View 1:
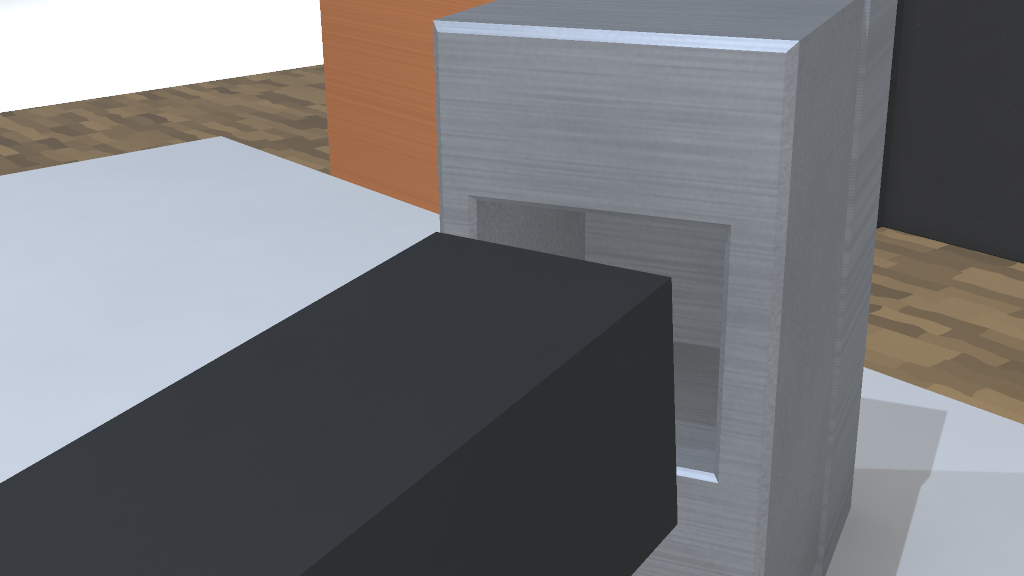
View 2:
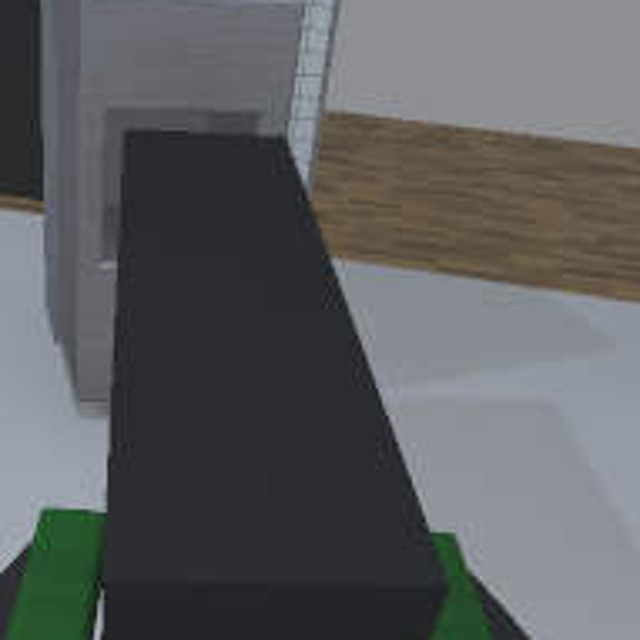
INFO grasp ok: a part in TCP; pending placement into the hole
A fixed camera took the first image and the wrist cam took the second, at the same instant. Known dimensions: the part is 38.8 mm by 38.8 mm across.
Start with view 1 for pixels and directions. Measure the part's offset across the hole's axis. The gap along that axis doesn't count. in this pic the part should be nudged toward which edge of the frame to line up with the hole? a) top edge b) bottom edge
b

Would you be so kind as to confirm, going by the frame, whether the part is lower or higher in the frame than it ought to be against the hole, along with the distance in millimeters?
Higher, 1.1 mm

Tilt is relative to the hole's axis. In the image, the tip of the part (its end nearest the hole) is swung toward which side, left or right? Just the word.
right

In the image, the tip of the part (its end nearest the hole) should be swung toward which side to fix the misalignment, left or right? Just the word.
left

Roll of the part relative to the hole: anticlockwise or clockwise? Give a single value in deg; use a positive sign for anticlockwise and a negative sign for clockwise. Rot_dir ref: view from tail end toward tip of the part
1

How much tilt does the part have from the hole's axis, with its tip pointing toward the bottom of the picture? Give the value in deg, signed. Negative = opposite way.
-6

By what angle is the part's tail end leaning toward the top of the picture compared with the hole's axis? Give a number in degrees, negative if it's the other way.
-6
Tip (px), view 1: [555, 375]
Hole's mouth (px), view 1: [592, 338]
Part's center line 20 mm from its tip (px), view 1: [475, 440]
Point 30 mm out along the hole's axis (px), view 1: [516, 416]
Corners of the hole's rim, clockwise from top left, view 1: [473, 201], [724, 230], [712, 476], [479, 431]
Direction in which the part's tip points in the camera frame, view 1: [0.56, -0.38, 0.73]
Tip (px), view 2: [199, 209]
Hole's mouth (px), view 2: [180, 191]
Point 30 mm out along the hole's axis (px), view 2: [208, 230]
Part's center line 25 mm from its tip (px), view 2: [204, 254]
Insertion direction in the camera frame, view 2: [-0.22, -0.54, 0.81]
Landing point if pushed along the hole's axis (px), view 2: [183, 187]
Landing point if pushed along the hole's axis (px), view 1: [597, 333]

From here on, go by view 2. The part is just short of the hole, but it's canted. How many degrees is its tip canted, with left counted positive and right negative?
-11°

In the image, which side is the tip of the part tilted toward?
Right
